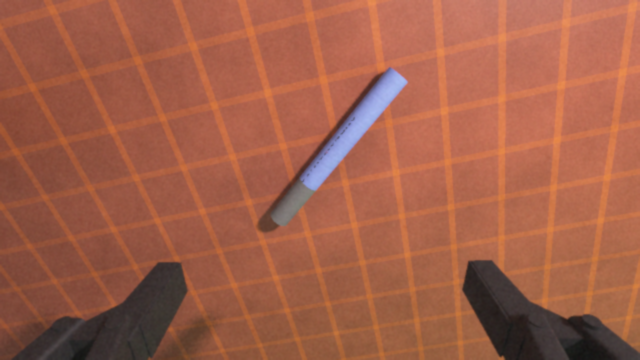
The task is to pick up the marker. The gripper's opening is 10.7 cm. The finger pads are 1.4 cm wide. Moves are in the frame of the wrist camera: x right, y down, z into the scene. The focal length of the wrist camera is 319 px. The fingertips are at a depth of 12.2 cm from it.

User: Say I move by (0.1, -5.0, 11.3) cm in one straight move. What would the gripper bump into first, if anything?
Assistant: Nothing
